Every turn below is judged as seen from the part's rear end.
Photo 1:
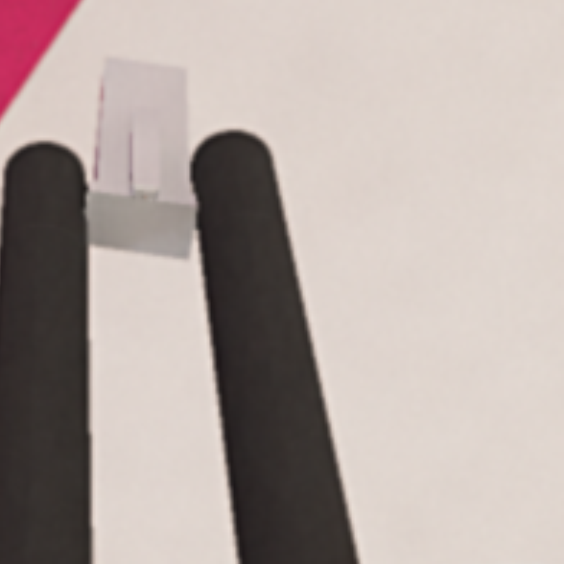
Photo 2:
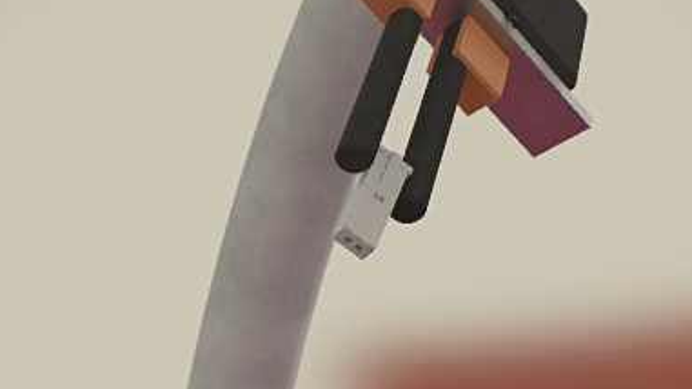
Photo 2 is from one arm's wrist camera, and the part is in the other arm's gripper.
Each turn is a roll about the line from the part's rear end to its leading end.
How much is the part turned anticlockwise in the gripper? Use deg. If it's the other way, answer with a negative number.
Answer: -12
